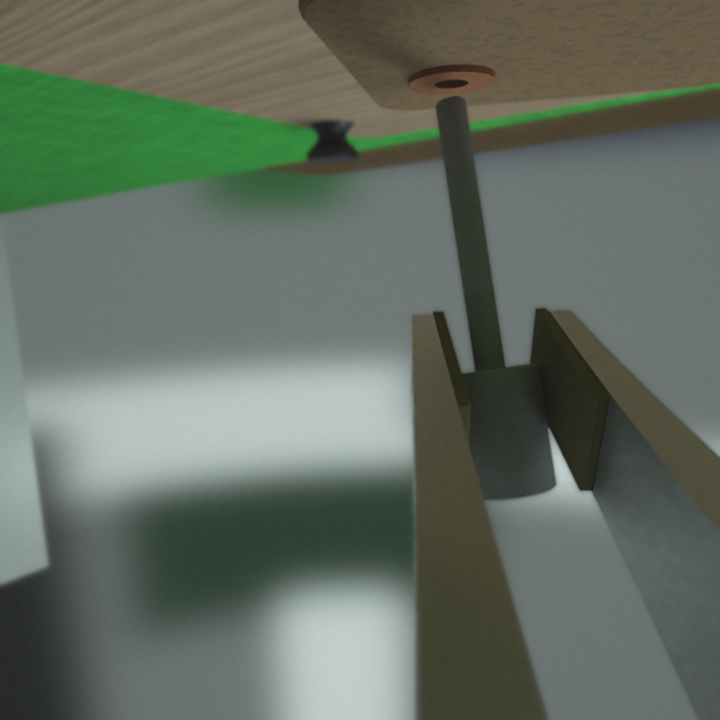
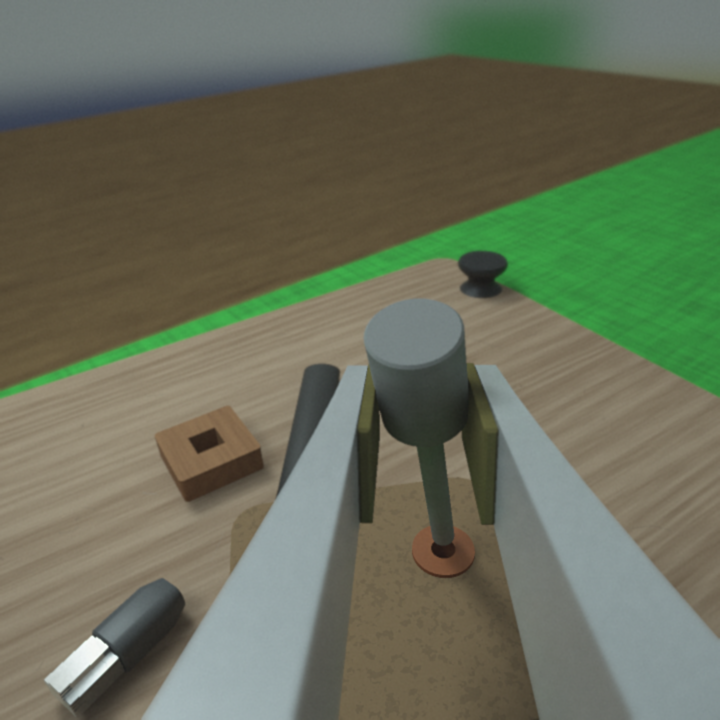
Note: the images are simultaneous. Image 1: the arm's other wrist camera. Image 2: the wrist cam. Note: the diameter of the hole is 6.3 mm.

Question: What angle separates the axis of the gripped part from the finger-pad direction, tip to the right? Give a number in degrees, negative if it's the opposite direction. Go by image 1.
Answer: -6

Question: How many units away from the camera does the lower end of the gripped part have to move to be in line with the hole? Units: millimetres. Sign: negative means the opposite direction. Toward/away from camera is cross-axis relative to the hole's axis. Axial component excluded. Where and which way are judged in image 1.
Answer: -1.7

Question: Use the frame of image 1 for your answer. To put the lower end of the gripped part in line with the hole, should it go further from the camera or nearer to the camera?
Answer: nearer

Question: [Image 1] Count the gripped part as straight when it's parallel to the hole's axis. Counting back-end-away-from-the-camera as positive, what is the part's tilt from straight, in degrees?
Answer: -12 degrees

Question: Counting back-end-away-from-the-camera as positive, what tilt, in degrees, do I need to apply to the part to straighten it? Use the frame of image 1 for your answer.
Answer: 12 degrees

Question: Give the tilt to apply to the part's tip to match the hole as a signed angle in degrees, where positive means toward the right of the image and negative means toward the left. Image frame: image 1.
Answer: +8°

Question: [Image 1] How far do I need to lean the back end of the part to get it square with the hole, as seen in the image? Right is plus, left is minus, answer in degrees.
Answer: -8°

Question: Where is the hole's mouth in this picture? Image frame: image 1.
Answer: (451, 84)

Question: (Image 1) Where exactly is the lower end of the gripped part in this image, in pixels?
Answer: (450, 102)

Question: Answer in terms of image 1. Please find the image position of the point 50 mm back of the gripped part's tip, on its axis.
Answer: (489, 362)

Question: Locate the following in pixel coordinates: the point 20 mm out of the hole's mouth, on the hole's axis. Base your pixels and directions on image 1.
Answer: (451, 194)

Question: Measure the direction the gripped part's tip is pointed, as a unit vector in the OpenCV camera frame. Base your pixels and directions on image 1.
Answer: [-0.14, -0.99, 0.04]

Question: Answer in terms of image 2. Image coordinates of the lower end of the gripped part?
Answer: (443, 535)

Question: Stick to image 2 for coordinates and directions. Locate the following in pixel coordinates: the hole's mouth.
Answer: (443, 548)

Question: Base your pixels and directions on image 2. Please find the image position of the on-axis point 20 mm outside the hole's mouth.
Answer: (445, 493)

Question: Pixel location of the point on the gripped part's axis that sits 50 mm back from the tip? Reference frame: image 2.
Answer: (425, 416)

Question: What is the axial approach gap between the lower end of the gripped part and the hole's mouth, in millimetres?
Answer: 2.9 mm

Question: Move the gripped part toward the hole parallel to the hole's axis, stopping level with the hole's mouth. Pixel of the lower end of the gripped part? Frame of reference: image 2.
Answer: (442, 543)

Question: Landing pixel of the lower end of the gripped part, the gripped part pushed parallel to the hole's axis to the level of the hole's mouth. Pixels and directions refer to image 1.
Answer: (450, 86)

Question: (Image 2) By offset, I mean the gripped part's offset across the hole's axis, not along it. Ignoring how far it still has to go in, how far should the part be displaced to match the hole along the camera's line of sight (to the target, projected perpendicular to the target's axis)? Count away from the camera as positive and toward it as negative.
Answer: -1.7 mm
